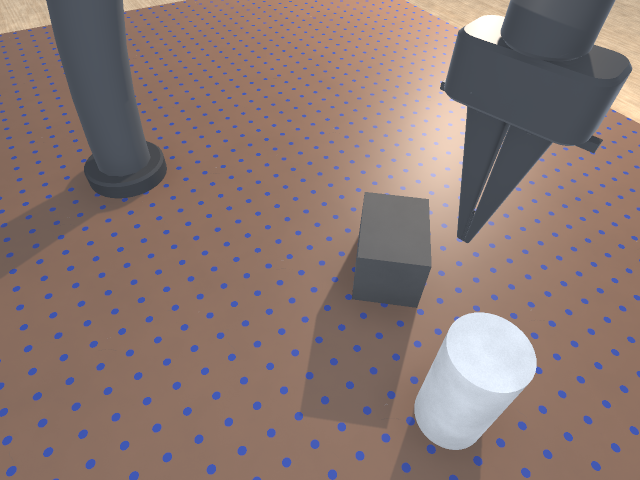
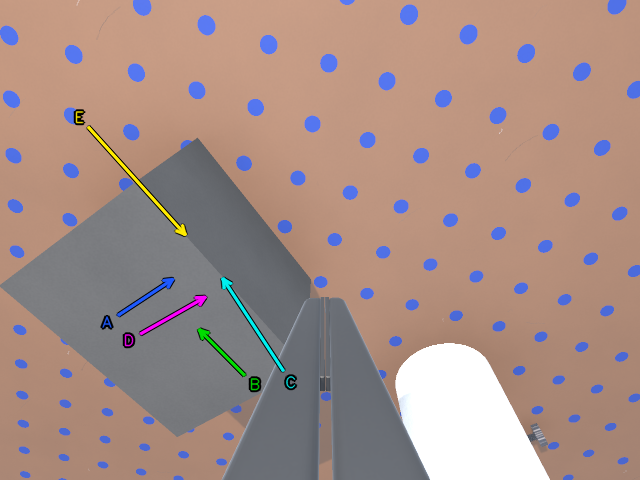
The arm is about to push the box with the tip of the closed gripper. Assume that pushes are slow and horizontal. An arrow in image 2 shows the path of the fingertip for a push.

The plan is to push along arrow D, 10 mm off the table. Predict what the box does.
It slides, and turns counterclockwise by about 30° (seen from above).

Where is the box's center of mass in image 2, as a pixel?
[187, 281]
